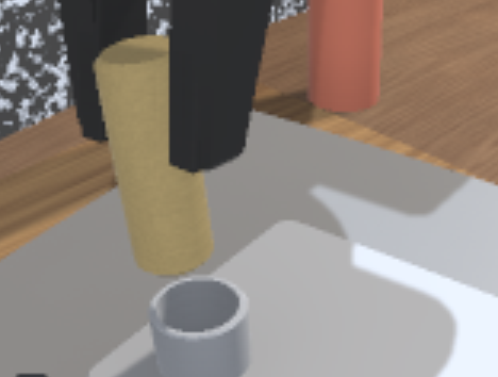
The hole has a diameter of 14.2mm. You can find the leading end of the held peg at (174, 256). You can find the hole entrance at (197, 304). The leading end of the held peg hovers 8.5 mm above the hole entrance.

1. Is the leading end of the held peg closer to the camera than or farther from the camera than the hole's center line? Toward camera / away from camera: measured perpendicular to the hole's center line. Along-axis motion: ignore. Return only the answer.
Farther
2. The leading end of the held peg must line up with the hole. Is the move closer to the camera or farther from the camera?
Closer
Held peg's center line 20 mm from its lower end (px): (155, 149)
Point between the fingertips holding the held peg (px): (157, 145)
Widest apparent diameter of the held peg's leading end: 66 px
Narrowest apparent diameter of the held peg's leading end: 38 px
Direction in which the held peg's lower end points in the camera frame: [0.04, 0.77, 0.64]
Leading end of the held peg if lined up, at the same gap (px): (192, 263)
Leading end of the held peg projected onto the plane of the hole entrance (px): (180, 296)
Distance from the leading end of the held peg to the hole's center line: 4 mm
